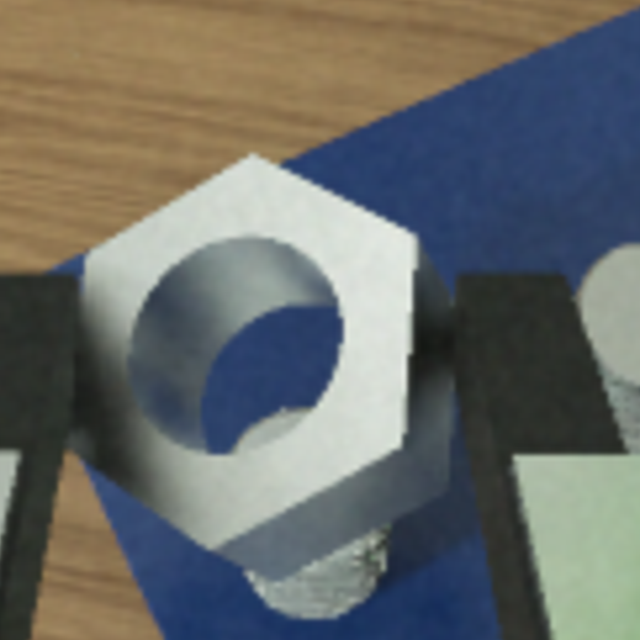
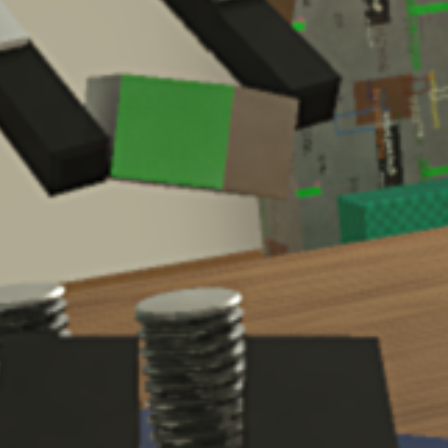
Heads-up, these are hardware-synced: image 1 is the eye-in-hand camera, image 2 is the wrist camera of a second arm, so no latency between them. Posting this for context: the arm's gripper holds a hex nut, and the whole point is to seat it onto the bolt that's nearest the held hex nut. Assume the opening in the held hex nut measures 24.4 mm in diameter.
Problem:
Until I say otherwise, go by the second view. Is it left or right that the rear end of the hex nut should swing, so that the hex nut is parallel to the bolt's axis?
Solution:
left
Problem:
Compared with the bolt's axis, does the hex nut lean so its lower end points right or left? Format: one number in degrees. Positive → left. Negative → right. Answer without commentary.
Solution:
13
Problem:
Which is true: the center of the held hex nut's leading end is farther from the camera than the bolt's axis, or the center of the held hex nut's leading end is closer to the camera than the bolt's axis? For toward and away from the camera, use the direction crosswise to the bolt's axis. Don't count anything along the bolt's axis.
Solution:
closer
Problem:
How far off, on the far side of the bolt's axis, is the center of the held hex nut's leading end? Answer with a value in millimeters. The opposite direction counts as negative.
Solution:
-3.4
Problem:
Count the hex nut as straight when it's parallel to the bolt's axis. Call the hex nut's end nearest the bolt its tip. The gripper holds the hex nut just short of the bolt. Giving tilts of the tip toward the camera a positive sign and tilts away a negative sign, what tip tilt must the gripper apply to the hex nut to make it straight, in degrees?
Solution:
-9°
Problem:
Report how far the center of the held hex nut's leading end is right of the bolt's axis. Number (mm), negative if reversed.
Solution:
1.6
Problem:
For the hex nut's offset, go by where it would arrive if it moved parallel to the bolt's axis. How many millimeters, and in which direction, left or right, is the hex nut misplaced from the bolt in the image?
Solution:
1.6 mm, right
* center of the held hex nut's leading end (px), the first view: (295, 398)
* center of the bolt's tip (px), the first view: (304, 487)
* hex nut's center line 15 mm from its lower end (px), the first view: (250, 358)
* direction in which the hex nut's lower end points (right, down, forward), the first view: [0.33, 0.34, 0.88]
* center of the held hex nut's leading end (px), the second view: (180, 187)
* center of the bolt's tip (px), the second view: (187, 300)
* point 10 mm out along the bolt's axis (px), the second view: (181, 254)
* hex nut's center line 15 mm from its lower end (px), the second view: (189, 114)
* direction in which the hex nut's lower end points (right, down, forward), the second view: [-0.11, 0.99, 0.11]
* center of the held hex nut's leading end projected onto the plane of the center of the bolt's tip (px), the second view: (195, 302)
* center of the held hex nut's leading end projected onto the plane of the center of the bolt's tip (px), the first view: (305, 460)
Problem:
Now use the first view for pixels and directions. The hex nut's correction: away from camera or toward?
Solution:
Toward the camera.
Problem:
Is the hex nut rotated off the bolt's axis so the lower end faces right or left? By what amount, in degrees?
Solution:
16° right
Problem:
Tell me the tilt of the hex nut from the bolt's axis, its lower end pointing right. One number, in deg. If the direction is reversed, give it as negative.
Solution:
16
